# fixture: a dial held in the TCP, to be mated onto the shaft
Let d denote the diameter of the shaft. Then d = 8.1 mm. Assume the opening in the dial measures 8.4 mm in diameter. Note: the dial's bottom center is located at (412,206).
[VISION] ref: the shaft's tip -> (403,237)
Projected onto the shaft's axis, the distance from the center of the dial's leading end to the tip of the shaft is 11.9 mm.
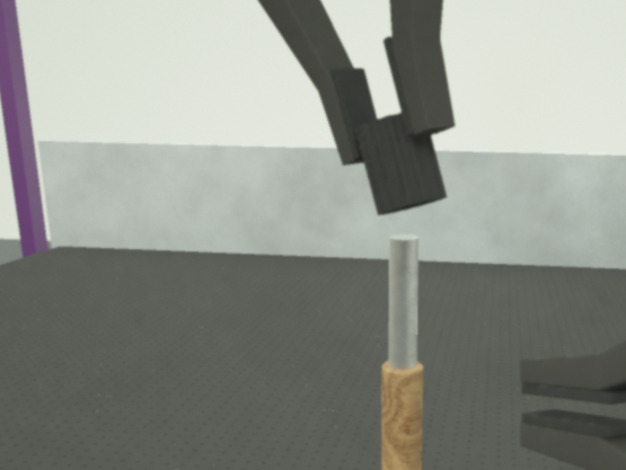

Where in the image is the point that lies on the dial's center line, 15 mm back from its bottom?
(396,144)
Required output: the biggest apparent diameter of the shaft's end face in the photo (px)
29
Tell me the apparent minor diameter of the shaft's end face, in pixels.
5
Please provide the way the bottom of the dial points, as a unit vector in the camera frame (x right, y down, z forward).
[0.25, 0.96, 0.09]
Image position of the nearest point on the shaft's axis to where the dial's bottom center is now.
(404,193)
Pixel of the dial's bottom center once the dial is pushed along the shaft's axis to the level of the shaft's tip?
(411,255)
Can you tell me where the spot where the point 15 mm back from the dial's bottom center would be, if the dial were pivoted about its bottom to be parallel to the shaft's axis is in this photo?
(413,141)
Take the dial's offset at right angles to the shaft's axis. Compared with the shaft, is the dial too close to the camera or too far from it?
Too close
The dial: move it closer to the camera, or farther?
Farther
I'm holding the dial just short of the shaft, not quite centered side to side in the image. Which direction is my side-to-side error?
Rightward.
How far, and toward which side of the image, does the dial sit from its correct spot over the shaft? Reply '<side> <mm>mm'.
right 2mm
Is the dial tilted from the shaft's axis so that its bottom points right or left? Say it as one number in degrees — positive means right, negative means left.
+15
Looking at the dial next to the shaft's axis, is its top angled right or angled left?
left
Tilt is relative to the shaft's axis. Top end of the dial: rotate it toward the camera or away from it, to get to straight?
Toward
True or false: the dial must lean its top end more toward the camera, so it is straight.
True
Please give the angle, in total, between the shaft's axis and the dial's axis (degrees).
19
